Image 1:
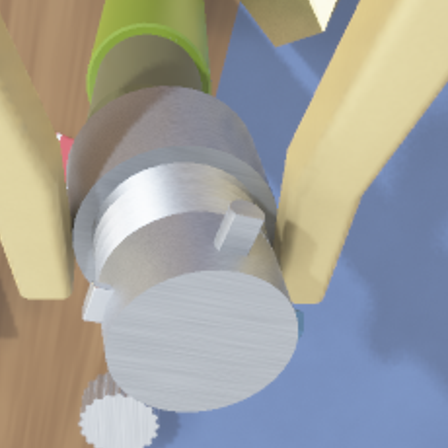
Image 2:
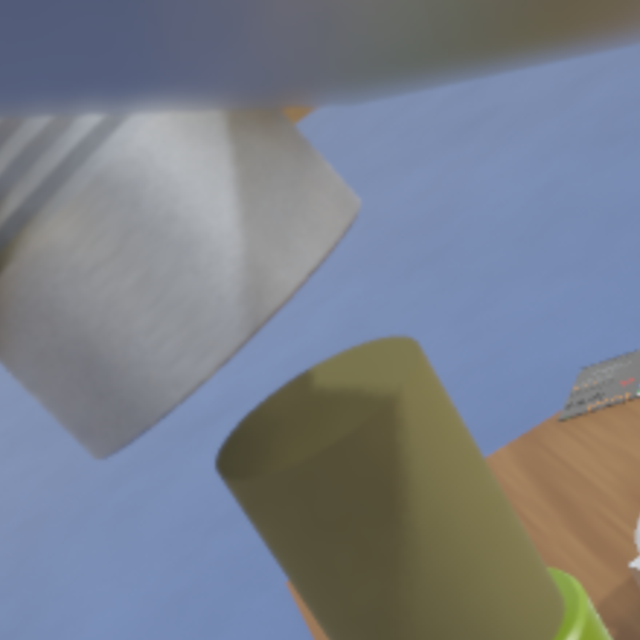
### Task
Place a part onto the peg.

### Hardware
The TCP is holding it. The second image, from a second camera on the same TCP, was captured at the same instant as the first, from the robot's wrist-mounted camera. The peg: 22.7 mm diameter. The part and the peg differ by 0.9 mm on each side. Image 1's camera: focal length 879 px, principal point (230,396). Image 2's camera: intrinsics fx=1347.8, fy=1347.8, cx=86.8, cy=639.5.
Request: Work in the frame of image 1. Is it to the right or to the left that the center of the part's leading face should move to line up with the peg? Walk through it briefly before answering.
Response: Leading end at (162,174), peg at (144,145)
Gap along the axis ≈ 11.1 mm
Pushed straight on, it lands at (163,150)
Its miss has a component of 19.3 px to the right
Scale that way ≈ 5.37 px/mm
Offset = 19.3 / 5.37 = 3.6 mm
=> left

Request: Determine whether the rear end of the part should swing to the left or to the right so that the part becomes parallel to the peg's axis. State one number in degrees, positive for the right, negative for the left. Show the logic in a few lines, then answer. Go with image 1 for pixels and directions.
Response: Leading end at (162,174)
30 mm back along its center line: (188,283)
If it were straight, that would be at (160,256)
The difference has a component of 30.7 px to the right
At about 6.55 px/mm, that's 30.7 / 6.55 = 4.7 mm
Its rear end leans asin(4.7 / 30) = 9° that way, so its leading end points to the left
=> -9

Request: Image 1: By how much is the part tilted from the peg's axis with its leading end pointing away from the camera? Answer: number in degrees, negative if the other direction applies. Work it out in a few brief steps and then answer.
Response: If it were straight, the part would be seen about 24° from end-on
It's seen about 34° from end-on
Its rear end leans 34 - 24 = 10° further from the camera, so its leading end points nearer to the camera
=> -10

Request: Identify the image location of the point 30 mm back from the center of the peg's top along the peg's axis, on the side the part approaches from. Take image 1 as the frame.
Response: (138,217)

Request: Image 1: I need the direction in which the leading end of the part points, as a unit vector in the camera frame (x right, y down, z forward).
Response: [-0.18, -0.73, 0.66]

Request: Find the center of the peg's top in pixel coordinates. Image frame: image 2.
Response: (314,406)

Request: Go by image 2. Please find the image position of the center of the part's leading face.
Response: (222,333)

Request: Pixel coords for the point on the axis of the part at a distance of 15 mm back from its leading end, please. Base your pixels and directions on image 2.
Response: (112,214)

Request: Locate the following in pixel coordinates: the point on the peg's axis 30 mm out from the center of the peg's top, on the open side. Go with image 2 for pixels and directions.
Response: (146,134)

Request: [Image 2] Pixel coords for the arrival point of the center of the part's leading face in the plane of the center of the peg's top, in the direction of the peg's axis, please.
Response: (282,427)

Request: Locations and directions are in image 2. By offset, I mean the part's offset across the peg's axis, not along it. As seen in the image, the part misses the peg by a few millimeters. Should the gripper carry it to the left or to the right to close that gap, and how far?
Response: To the right, 3.6 mm

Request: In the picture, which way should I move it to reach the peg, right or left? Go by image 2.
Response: right
